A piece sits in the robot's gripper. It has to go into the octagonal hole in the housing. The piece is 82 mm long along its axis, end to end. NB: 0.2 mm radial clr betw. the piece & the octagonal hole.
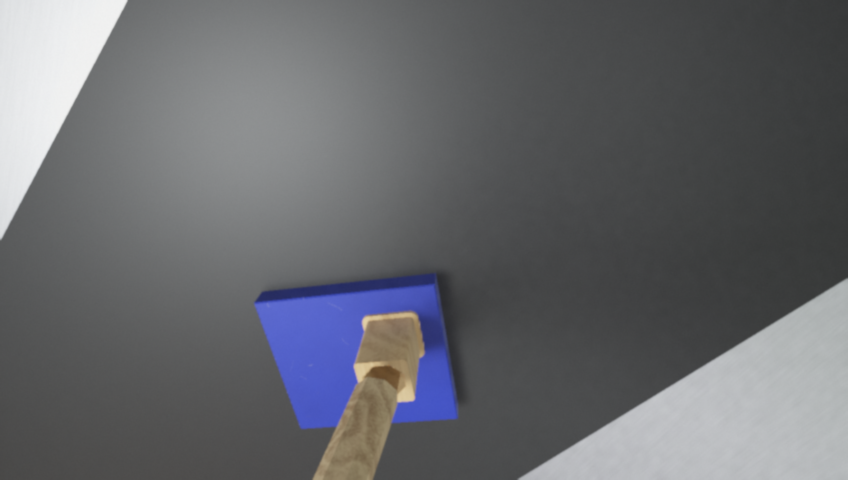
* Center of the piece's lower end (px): x=377, y=391
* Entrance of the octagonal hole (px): x=384, y=382
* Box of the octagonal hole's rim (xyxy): [364, 366, 405, 398]
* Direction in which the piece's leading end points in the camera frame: [0.20, -0.45, 0.87]
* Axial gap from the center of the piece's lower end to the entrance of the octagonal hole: 11.1 mm
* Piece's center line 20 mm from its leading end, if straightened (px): x=367, y=438
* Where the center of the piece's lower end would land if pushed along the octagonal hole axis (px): x=382, y=370
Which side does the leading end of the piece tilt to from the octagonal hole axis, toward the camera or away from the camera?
Toward
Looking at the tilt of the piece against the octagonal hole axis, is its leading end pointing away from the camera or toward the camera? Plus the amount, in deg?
Toward, 3°
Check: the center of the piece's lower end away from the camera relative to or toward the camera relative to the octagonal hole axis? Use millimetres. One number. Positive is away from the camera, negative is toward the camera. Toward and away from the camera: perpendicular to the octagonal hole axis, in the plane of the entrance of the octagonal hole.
-5.8
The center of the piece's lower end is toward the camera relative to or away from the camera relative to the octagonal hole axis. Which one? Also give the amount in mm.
Toward, 5.8 mm
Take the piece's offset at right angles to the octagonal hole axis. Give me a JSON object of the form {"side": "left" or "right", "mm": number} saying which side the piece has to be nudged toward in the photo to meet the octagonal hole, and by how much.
{"side": "right", "mm": 1.8}
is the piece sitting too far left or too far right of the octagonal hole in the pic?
too far left
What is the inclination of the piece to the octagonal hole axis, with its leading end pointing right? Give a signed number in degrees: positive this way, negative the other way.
7
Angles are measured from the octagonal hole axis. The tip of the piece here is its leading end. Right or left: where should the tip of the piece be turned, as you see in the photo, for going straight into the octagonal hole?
left
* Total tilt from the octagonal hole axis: 8°
